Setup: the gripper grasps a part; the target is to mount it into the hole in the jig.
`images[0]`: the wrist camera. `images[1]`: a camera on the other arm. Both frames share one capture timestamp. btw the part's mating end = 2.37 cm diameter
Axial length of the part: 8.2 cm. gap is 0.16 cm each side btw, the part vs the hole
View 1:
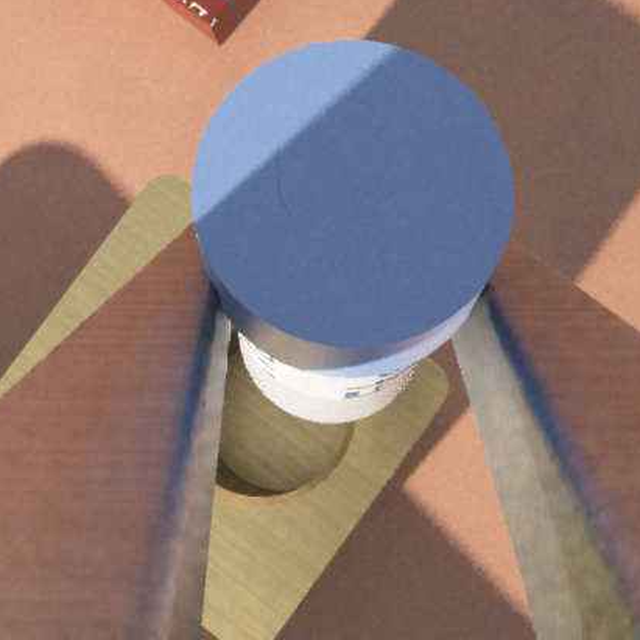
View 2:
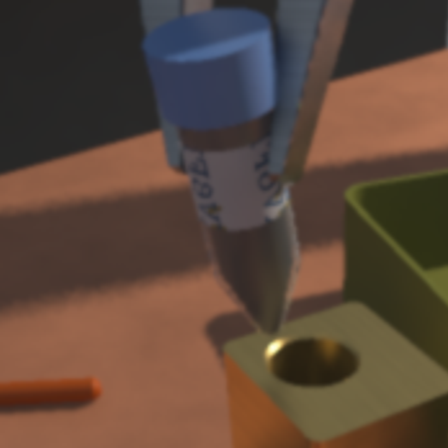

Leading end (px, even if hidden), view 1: [326, 361]
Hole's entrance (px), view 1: [260, 406]
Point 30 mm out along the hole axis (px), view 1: [234, 399]
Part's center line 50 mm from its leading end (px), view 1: [339, 276]
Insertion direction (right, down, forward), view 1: [0.09, 0.18, 0.98]
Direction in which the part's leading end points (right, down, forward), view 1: [0.00, 0.30, 0.95]
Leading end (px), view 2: [271, 331]
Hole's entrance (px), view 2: [312, 359]
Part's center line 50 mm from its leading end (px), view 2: [235, 169]
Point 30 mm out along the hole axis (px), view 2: [312, 268]
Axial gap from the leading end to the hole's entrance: 10.8 mm
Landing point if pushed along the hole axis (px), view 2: [272, 362]
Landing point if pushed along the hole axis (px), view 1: [331, 366]

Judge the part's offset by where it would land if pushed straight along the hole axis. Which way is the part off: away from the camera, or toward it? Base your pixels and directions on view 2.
toward

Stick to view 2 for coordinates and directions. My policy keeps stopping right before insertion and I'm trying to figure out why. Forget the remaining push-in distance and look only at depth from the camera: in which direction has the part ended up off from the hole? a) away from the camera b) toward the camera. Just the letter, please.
b

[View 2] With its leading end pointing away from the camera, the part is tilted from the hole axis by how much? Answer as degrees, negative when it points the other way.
5

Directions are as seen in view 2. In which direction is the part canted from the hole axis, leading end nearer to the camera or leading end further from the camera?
Further

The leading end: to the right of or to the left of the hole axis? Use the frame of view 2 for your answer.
Left

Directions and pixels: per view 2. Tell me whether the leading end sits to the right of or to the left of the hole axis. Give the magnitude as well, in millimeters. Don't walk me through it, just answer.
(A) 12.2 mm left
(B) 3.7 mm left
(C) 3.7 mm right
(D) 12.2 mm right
A
